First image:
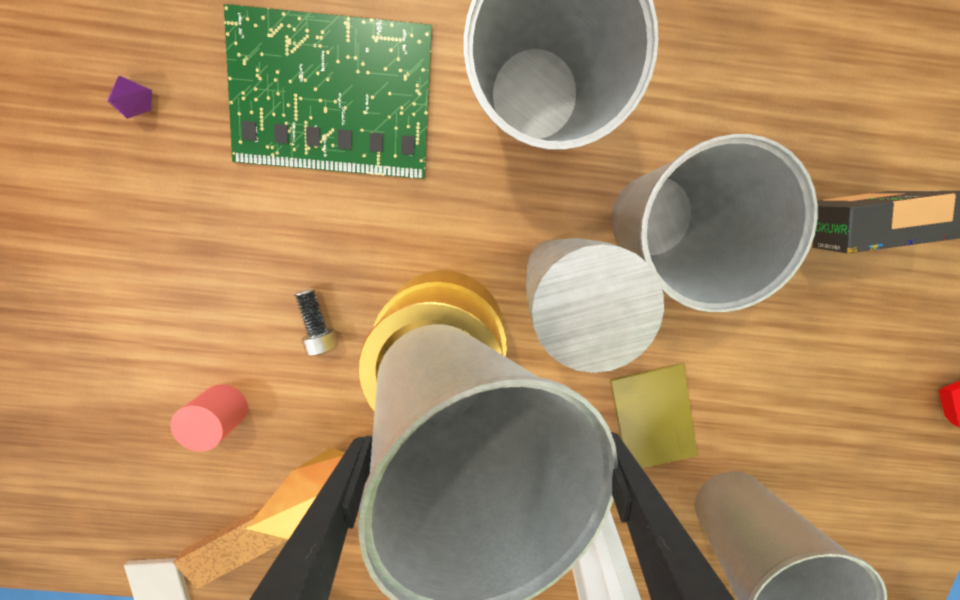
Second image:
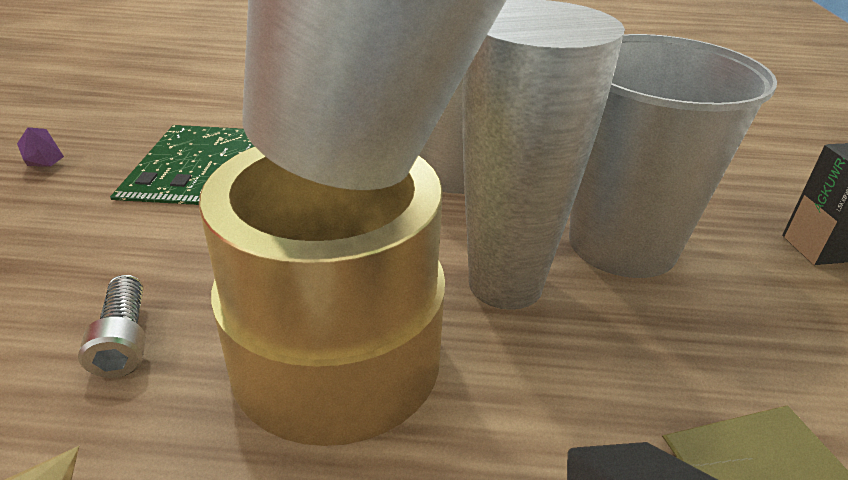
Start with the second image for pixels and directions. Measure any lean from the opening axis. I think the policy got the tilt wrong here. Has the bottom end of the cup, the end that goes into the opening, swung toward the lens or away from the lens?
away

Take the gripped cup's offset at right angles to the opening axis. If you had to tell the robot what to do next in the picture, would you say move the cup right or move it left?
I'd say move it left.

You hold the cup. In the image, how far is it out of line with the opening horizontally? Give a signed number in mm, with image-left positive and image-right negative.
-2 mm

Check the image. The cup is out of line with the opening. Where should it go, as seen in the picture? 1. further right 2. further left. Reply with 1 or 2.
2

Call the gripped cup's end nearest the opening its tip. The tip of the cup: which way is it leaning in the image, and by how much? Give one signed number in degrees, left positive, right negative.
18°

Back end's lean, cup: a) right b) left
a

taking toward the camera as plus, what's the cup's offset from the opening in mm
-3 mm

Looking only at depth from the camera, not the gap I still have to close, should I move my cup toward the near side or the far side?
Toward the near side.

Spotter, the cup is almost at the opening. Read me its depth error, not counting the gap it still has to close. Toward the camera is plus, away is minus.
-3 mm
